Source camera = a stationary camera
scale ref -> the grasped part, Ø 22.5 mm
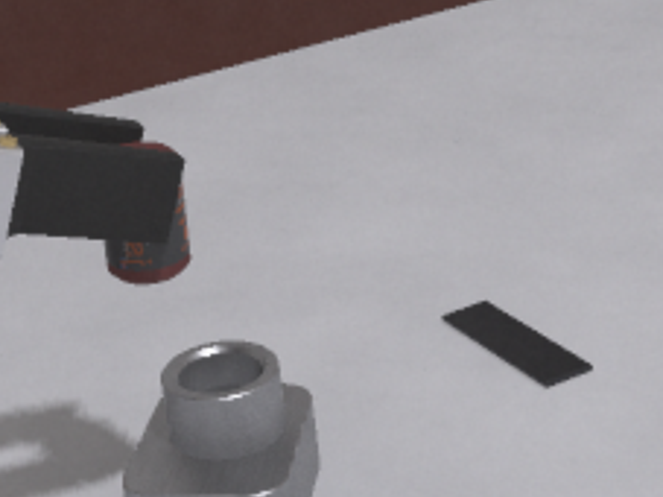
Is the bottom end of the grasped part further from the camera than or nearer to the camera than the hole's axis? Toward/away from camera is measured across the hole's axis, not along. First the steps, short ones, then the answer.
Bottom at (149, 268), hole at (219, 368)
Gap along the axis ≈ 35.7 mm
Pushed straight in, it lands at (167, 386)
Its miss has a component of 9.6 px nearer to the camera
Scale that way ≈ 1.76 px/mm
Offset = 9.6 / 1.76 = 5.5 mm
=> nearer
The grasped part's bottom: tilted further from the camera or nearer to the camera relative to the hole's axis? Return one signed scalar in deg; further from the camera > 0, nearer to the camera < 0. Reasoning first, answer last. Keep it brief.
If it were straight, the grasped part would be seen about 65° from end-on
It's seen about 65° from end-on
Its top leans 65 - 65 = 0°
=> 0
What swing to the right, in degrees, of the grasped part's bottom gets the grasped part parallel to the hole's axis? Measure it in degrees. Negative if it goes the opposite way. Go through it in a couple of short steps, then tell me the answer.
Bottom at (149, 268)
10 mm back along its center line: (145, 235)
If it were straight, that would be at (144, 234)
The difference has a component of 1.0 px to the right
At about 3.77 px/mm, that's 1.0 / 3.77 = 0.3 mm
Its top leans asin(0.3 / 10) = 2° that way, so its bottom points to the left
=> +2
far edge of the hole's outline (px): (216, 349)
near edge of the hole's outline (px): (223, 389)
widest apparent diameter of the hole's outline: 84 px
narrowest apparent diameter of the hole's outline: 41 px
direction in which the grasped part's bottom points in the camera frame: [0.09, 0.94, 0.33]
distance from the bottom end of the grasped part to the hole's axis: 16.0 mm
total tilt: 2°
